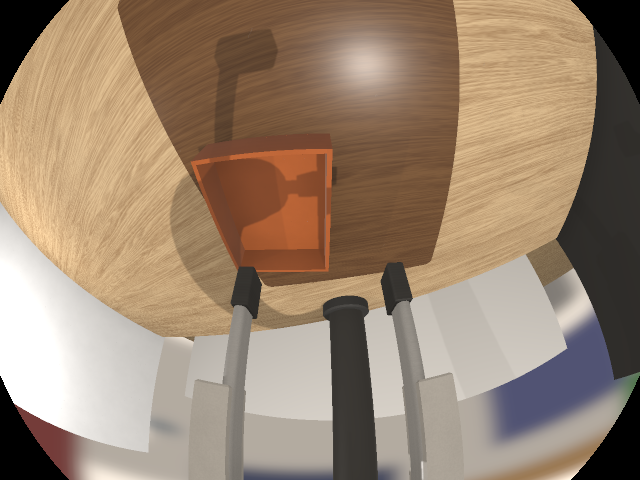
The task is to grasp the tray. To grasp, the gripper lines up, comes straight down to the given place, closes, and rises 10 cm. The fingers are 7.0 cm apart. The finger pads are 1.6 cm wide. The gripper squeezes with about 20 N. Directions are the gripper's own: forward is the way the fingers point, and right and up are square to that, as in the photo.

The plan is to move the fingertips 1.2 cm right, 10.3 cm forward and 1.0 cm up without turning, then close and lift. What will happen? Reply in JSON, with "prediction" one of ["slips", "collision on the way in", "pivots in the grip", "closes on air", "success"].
{"prediction": "success"}

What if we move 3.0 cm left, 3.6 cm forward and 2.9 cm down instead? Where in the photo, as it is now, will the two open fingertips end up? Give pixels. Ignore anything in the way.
(238, 257) and (326, 256)

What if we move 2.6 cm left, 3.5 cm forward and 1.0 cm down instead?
(235, 242) and (332, 240)

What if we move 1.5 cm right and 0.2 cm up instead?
(284, 273) and (409, 268)

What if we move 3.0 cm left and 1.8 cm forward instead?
(220, 251) and (329, 249)
